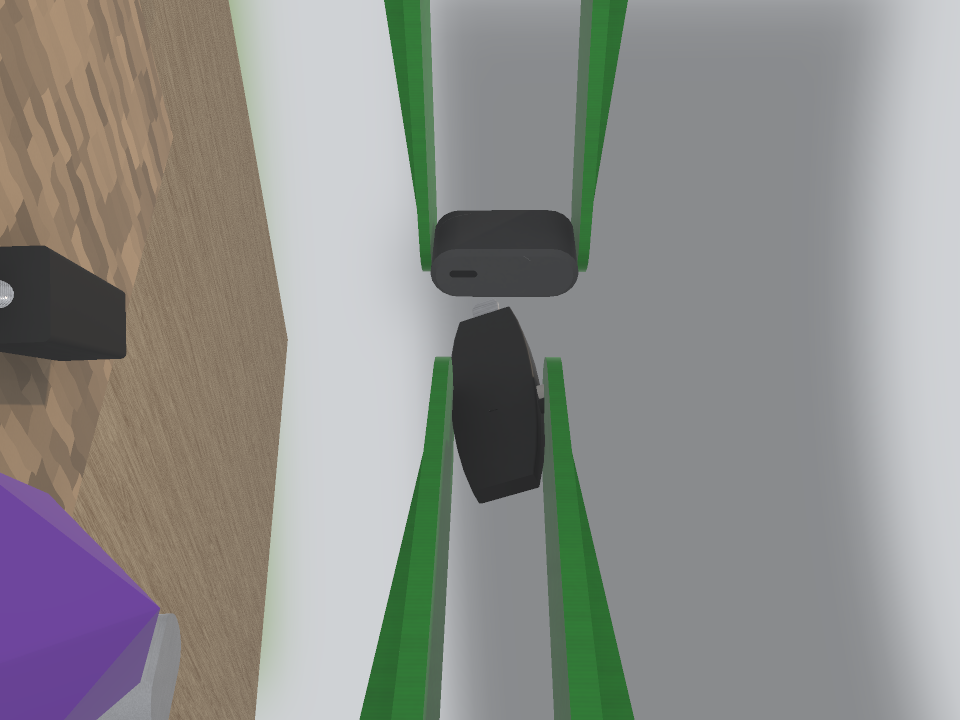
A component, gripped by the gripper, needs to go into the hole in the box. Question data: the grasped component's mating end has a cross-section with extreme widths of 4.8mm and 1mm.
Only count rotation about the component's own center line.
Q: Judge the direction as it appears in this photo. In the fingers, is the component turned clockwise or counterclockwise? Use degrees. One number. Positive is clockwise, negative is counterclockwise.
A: -19

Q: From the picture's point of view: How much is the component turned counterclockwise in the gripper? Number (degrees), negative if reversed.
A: 19

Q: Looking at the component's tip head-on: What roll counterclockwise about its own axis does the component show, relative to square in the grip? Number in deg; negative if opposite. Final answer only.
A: -19
